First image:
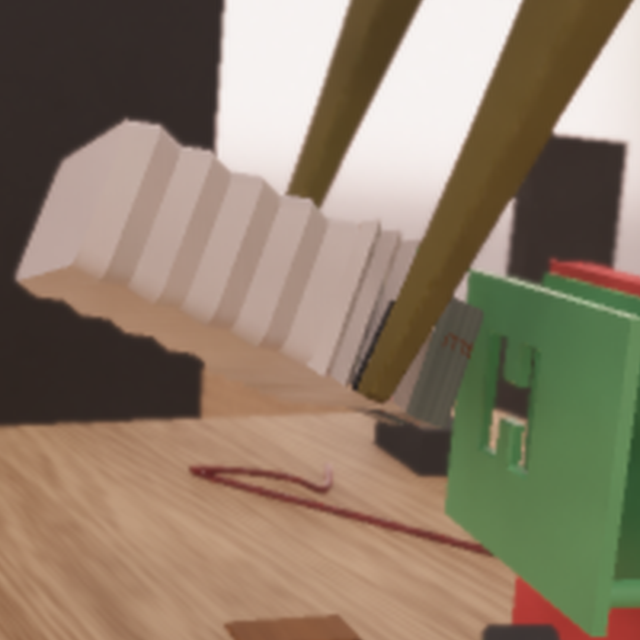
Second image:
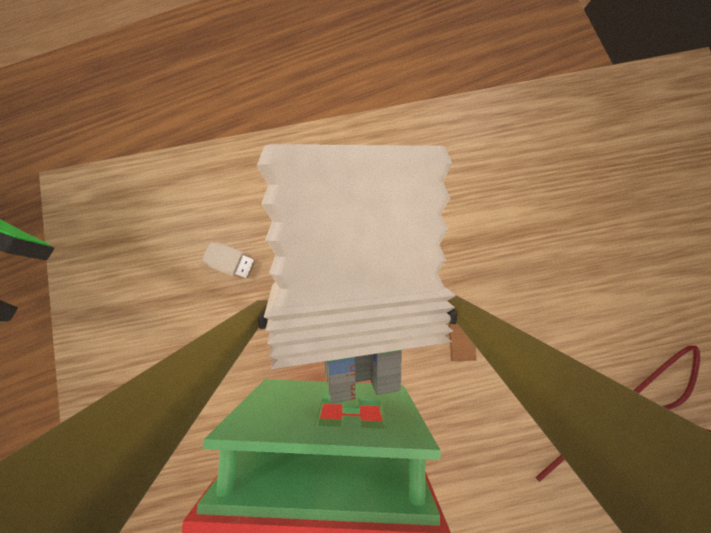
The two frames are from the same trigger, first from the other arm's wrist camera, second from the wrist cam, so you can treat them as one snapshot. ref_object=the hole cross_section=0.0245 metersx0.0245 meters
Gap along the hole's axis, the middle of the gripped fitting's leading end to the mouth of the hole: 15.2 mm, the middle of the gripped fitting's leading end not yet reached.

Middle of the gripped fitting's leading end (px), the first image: (435, 370)
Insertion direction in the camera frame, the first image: [0.95, 0.03, 0.32]
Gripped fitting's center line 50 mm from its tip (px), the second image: (355, 245)
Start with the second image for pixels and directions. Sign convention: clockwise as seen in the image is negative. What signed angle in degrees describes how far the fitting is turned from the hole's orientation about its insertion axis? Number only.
12
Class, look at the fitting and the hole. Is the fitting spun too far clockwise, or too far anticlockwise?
anticlockwise
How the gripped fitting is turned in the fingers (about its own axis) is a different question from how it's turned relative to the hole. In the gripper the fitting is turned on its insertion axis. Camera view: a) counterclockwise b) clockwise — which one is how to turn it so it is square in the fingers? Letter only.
b
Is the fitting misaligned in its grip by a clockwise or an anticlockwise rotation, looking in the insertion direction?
Anticlockwise
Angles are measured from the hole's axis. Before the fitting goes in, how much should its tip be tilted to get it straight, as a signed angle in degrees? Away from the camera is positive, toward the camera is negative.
-21°
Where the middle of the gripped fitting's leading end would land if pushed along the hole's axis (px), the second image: (356, 417)
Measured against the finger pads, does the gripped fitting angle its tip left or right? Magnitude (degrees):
0°
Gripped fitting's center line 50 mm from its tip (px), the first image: (212, 271)
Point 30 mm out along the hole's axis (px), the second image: (354, 333)
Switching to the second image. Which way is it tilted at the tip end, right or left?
right
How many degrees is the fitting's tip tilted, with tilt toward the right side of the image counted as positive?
3°
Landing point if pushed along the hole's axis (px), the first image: (505, 372)
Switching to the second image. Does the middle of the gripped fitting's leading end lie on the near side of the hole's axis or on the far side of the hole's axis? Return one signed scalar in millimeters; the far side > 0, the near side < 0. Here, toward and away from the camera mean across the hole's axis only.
-5.5
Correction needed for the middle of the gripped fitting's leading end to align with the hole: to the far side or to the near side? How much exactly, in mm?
Far side, 5.5 mm
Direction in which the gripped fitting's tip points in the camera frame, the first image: [0.83, 0.36, 0.43]
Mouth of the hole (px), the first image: (506, 401)
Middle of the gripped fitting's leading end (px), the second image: (358, 375)
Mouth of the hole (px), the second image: (351, 410)
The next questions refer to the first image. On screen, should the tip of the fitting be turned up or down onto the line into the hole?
up
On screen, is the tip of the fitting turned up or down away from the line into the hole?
down
